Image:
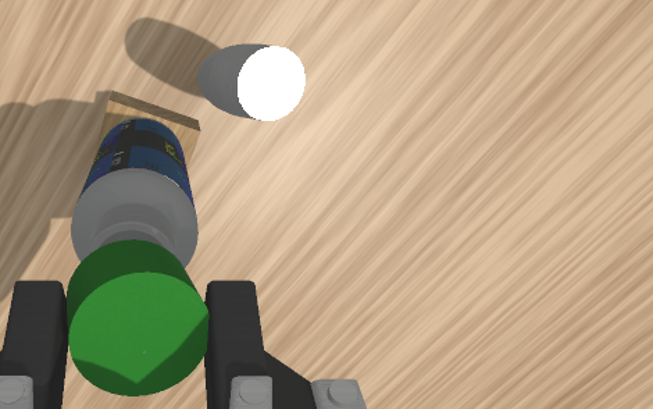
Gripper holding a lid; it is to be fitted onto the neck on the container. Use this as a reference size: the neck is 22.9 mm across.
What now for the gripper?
Swing the lid's rear end 10° left and 3° away from the camera, pivoting on its leading end. Then guide it straight on.
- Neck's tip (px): [131, 265]
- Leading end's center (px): [129, 298]
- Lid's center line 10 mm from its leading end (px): [135, 320]
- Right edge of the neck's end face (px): [175, 269]
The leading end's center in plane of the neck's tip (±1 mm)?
No
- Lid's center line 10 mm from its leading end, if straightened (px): [127, 322]
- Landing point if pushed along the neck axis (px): [132, 265]
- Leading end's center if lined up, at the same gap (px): [129, 298]
